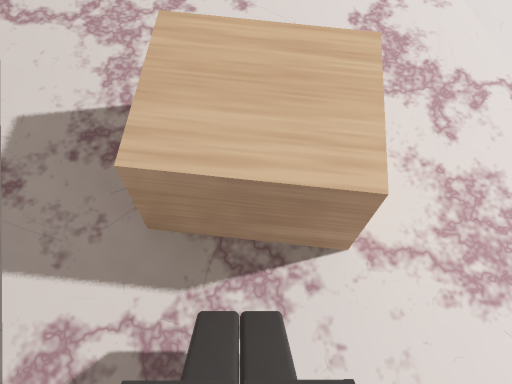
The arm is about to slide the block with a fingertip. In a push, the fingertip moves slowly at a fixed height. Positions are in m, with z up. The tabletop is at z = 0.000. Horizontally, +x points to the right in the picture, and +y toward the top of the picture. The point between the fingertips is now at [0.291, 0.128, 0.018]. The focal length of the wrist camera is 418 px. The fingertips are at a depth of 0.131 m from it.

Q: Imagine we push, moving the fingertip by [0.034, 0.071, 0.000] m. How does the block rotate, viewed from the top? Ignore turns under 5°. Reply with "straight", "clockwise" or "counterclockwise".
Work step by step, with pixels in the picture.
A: The push goes from [239, 346] to [330, 153].
In the picture, it goes mostly up.
The center of mass is at [258, 135]. Projected to the push's height, it's at [257, 145].
The push's line passes right of the center of mass.
Pushing up, right of the center of mass, turns it counterclockwise.
Answer: counterclockwise

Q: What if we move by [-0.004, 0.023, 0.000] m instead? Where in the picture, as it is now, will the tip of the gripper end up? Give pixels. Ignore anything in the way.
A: [229, 274]
